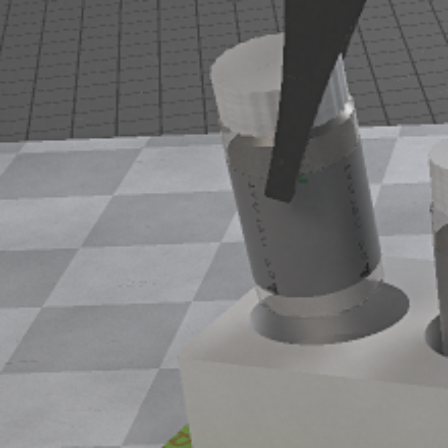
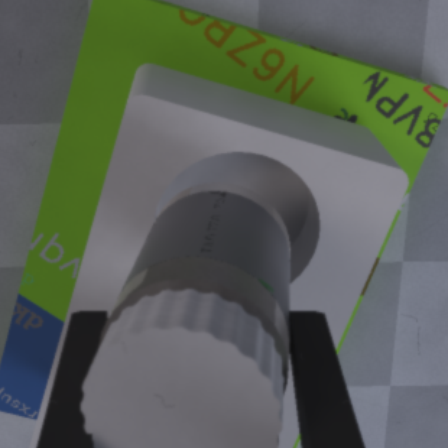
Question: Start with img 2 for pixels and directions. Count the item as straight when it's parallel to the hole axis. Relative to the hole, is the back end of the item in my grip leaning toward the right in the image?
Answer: No
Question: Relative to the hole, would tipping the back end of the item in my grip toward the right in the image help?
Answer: Yes
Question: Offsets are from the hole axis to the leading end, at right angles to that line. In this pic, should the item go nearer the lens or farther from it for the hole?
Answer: Farther
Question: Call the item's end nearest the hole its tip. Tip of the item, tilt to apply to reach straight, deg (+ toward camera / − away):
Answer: 3°
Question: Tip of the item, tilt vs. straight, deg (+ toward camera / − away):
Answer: -3°
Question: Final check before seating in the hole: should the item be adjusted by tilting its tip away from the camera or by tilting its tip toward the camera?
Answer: It should be adjusted by tilting its tip 3° toward the camera.
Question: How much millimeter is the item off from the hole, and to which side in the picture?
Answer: 4.5 mm to the left
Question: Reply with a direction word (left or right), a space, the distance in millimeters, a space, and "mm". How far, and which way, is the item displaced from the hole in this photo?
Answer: left 4.5 mm
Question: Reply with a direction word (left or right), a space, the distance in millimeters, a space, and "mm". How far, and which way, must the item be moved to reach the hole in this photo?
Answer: right 4.5 mm
